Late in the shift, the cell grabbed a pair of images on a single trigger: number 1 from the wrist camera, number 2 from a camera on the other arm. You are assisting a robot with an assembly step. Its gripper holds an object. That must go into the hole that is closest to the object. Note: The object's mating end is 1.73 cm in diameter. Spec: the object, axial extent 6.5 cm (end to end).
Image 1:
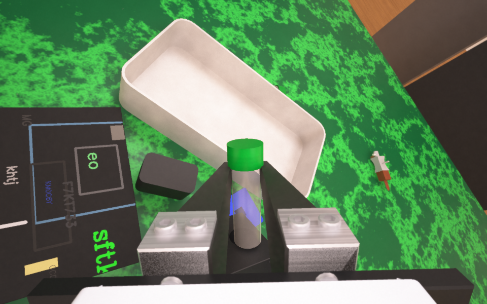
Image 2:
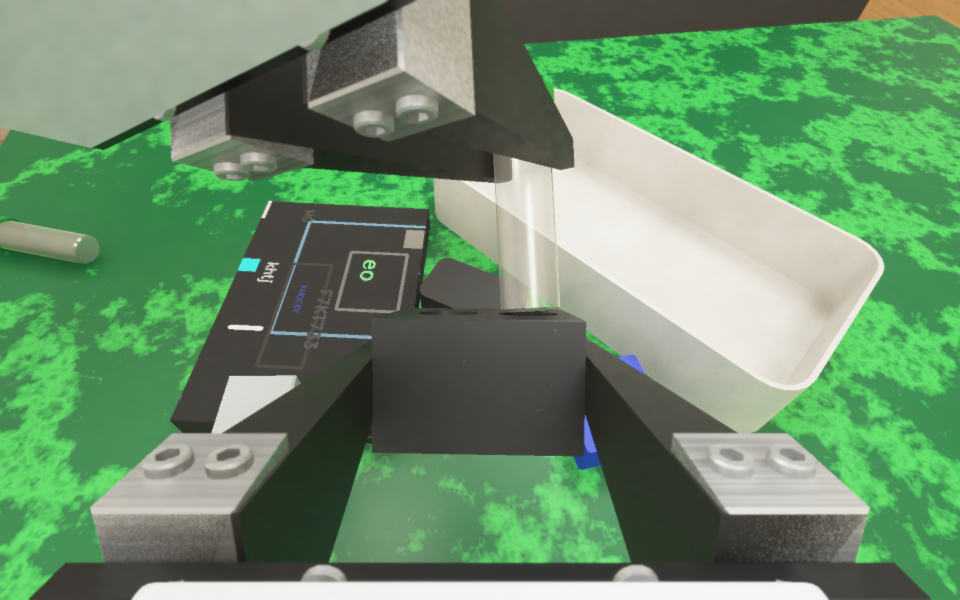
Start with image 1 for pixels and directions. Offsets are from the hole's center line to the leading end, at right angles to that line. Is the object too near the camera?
Yes

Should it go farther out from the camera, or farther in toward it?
Farther out from the camera, 4.5 mm.

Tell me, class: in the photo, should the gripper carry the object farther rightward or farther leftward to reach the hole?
It should carry it farther leftward.

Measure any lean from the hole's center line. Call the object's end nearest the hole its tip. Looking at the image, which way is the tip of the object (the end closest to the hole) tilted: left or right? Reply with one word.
right

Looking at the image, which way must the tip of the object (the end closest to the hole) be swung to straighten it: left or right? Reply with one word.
left

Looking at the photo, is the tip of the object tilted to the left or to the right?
To the right.

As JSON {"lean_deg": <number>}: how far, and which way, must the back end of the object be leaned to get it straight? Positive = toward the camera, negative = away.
{"lean_deg": 2}

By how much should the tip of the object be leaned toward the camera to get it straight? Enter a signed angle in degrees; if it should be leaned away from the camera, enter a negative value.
-2°

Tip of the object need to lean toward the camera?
No
